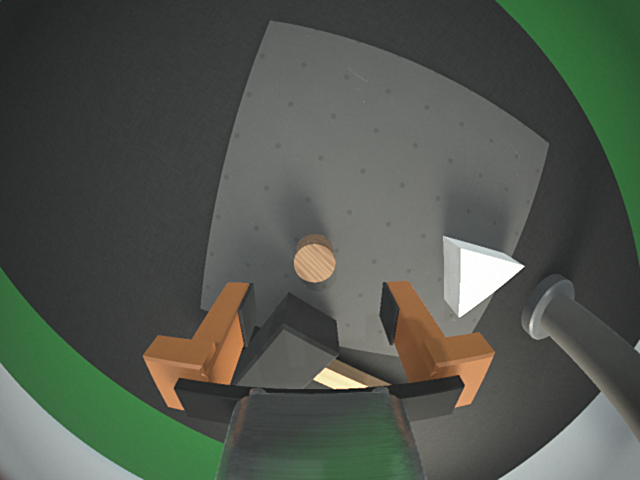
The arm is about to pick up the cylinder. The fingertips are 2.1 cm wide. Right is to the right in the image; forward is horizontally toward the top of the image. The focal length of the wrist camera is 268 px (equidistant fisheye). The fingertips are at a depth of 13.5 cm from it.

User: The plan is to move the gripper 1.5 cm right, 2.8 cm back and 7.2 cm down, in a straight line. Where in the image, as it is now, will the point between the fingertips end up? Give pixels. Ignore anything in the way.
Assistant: (337, 285)

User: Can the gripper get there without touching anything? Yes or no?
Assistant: Yes

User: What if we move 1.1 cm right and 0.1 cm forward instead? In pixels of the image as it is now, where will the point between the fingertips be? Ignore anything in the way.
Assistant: (339, 299)

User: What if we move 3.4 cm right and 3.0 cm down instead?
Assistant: (372, 275)
